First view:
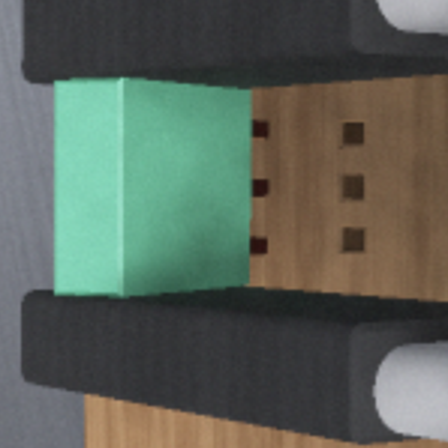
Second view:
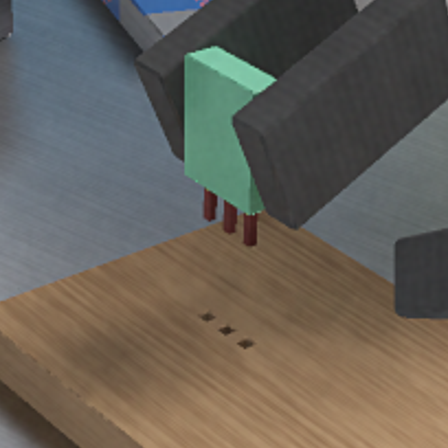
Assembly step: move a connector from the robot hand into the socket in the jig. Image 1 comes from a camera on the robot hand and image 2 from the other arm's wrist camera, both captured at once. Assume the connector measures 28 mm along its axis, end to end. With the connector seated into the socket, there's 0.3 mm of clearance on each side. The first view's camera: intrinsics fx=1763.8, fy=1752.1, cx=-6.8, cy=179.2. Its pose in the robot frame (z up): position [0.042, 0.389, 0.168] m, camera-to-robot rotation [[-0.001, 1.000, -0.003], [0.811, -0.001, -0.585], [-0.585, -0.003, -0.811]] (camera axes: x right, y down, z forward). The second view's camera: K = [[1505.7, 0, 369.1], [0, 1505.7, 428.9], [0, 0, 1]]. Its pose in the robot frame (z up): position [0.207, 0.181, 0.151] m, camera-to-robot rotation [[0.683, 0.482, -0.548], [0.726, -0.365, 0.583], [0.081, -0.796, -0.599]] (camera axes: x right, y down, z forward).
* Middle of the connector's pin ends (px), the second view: (229, 231)
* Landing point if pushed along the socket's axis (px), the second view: (226, 329)
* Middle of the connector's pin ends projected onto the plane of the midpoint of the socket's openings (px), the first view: (351, 187)
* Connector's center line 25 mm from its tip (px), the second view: (233, 86)
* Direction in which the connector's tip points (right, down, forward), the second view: [-0.08, 0.80, 0.60]
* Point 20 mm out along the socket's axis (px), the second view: (229, 225)
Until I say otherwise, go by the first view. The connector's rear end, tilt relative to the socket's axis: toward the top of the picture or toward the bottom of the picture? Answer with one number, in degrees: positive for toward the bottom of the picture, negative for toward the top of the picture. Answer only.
0
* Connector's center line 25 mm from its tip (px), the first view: (107, 187)
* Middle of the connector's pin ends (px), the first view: (260, 187)
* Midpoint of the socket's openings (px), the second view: (226, 329)
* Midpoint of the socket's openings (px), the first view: (352, 186)
